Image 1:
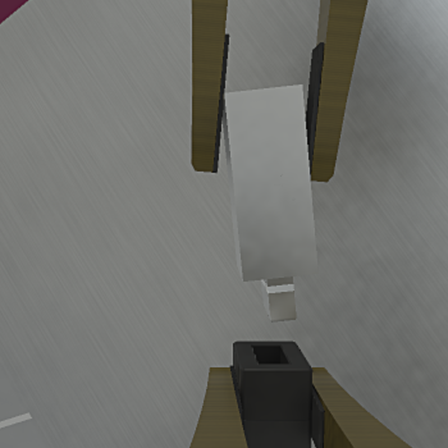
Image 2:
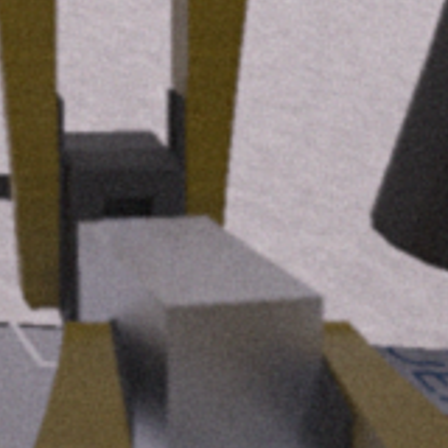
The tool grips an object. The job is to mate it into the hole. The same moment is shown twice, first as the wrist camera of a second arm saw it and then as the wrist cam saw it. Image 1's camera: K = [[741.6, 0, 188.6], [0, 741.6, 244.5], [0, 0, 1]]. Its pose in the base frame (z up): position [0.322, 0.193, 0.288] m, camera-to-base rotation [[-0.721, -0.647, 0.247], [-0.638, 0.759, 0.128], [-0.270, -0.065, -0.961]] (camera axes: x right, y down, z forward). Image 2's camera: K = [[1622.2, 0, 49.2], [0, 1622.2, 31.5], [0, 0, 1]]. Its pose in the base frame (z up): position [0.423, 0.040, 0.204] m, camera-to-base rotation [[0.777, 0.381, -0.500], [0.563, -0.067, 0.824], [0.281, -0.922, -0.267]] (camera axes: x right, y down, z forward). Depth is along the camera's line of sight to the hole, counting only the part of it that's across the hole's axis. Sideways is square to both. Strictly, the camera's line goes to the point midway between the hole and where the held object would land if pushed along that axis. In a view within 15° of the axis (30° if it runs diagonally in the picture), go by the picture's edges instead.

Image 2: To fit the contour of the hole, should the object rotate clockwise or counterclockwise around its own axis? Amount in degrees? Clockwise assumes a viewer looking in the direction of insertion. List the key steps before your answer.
Across its tip, its midline runs from (102, 280) to (143, 277)
Matched to the hole, that would run from (102, 280) to (143, 277)
So it's rolled about 0°
Answer: 0°
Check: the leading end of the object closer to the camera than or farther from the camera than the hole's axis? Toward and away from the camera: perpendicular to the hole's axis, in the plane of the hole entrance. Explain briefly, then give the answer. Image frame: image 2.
Image 2: tip at (123, 278), hole at (127, 261)
Image 1: tip at (279, 312), hole at (270, 353)
Let g be the gap along the axis, d the offset away from image 2's camera, and s the offset to the right in image 2
s ≈ -1.5 mm
In image 2 it looks 1.8 mm out along the axis: 0.31 g + 0.95 d + 0.01 s = 1.8
In image 1 it looks 9.1 mm out along the axis: 0.97 g + 0.21 d - 0.13 s = 9.1
Solving: g = 9.4 mm, d = -1.2 mm
Answer: Closer
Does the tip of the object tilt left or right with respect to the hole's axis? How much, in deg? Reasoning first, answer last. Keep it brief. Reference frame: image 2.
Tip at (123, 278)
30 mm back along its center line: (190, 344)
If it were straight, that would be at (161, 358)
The difference has a component of 32.5 px right
At about 9.21 px/mm, that's 32.5 / 9.21 = 3.5 mm
Its tail end leans asin(3.5 / 30) = 7° that way, so its tip points left
Answer: 7° left
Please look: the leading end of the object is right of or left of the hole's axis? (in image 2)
Left
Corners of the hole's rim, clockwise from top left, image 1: (252, 345), (280, 345), (290, 363), (258, 363)
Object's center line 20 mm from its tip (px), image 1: (271, 224)
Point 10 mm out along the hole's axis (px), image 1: (270, 310)
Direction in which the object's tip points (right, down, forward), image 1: [0.11, 0.98, 0.15]
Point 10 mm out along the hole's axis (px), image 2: (138, 283)
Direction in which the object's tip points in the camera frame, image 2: [-0.20, -0.09, 0.98]
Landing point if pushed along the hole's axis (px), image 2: (113, 258)
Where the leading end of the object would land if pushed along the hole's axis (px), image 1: (278, 354)
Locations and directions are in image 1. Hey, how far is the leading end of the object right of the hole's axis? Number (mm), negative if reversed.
1.9
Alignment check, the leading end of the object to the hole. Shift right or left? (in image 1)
Left
